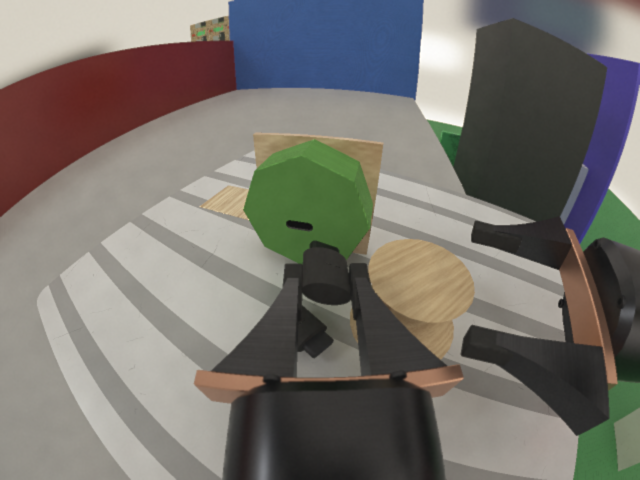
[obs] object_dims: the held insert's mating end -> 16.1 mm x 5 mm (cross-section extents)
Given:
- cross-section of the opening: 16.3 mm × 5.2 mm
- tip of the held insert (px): (324, 247)
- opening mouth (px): (299, 225)
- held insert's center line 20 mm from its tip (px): (326, 276)
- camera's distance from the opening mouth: 16.4 cm
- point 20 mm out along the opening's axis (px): (289, 246)
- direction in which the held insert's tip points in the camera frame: [0.00, -0.64, 0.77]
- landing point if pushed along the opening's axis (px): (334, 218)
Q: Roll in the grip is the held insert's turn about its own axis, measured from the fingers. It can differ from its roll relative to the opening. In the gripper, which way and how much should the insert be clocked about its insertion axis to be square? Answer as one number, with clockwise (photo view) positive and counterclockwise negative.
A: -23°
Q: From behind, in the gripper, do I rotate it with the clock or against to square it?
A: against
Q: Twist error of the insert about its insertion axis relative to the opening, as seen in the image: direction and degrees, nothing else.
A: clockwise 23°
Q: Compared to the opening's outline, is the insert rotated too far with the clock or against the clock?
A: with
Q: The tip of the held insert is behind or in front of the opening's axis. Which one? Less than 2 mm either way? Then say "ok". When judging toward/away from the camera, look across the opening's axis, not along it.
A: in front
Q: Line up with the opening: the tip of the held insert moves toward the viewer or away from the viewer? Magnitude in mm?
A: 15.3 mm away
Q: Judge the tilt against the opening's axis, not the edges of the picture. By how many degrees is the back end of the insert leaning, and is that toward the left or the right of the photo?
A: 14°, toward the right.
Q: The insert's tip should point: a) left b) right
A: b
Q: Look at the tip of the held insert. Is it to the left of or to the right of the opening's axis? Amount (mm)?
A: 17.7 mm right
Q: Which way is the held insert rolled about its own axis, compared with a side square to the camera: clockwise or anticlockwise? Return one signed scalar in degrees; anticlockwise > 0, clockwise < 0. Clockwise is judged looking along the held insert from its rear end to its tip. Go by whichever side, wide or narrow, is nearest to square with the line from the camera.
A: -27
